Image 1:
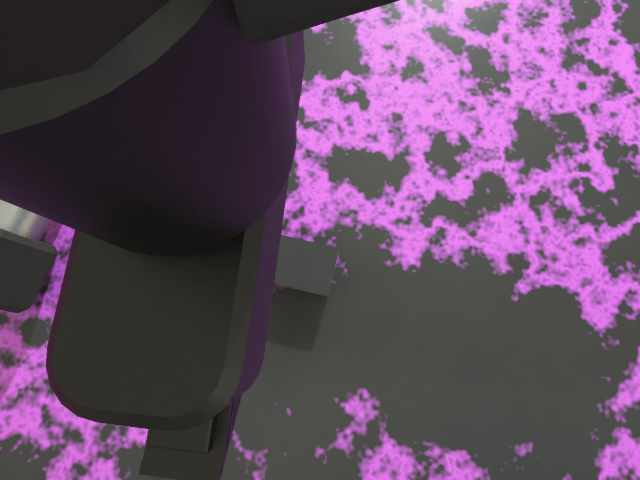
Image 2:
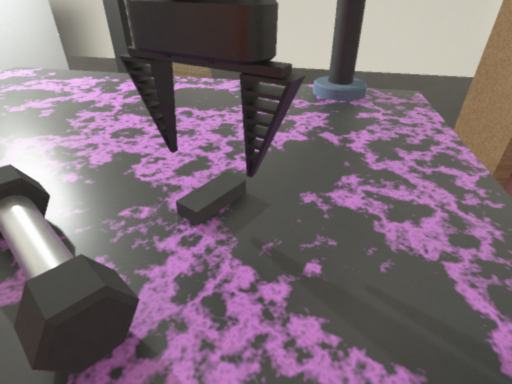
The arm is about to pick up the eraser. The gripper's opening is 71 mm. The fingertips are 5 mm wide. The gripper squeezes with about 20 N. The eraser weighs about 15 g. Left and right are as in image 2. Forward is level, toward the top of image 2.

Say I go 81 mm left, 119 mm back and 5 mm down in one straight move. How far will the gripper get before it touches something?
About 114 mm
